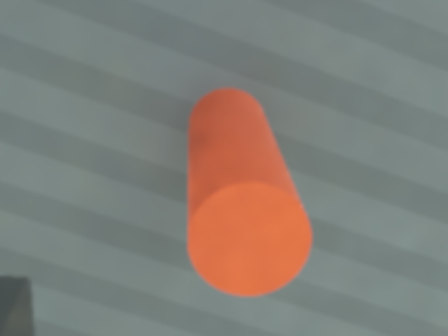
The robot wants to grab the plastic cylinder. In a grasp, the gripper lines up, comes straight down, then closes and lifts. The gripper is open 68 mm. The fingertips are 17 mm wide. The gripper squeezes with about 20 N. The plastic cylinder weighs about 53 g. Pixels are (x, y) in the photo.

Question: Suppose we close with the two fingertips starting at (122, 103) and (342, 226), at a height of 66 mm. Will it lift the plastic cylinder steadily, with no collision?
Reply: Yes.
